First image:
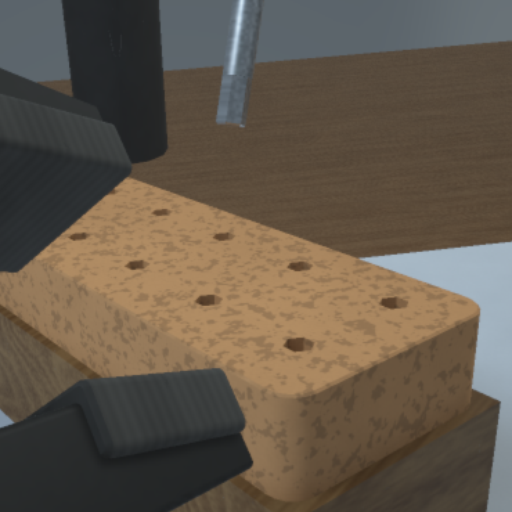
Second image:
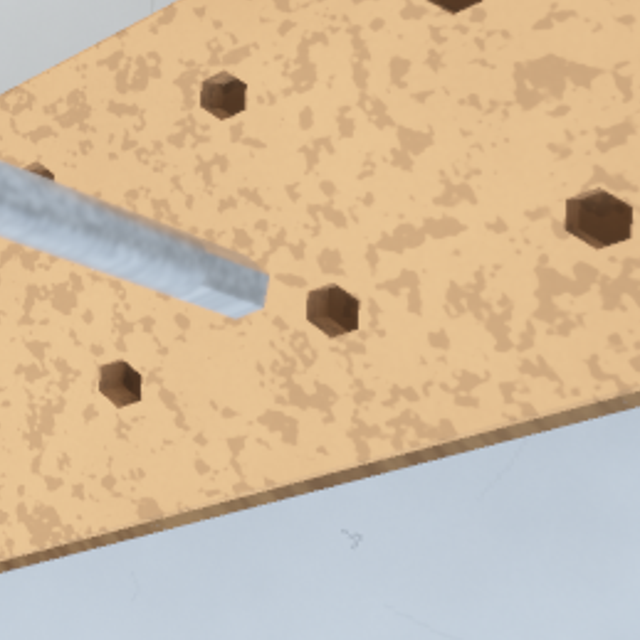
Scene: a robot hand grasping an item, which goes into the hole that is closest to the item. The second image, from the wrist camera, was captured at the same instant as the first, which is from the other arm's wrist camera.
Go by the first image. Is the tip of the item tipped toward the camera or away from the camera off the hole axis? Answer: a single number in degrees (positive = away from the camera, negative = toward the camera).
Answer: -18

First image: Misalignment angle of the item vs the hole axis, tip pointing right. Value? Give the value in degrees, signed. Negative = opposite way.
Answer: -11

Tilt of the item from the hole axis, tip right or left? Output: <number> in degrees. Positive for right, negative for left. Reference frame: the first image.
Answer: -11

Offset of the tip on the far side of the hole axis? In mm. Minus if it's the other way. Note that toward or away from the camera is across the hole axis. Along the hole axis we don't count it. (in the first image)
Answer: -4

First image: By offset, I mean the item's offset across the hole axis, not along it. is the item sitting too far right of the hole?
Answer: yes
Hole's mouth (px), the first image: (208, 300)
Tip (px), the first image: (230, 125)
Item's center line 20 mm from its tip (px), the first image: (244, 28)
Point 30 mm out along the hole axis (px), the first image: (203, 178)
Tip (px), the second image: (244, 288)
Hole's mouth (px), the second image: (332, 310)
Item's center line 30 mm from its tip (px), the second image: (33, 211)
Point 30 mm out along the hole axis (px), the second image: (237, 326)
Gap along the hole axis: 42 mm
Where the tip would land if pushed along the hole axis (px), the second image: (379, 271)
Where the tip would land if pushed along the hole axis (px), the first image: (236, 306)

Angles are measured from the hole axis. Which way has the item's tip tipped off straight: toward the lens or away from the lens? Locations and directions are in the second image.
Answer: Toward the lens, by 11°.

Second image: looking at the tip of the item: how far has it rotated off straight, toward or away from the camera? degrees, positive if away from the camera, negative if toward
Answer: -11°

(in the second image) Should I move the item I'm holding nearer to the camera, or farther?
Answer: I should move it farther.

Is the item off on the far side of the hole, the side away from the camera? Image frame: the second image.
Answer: No
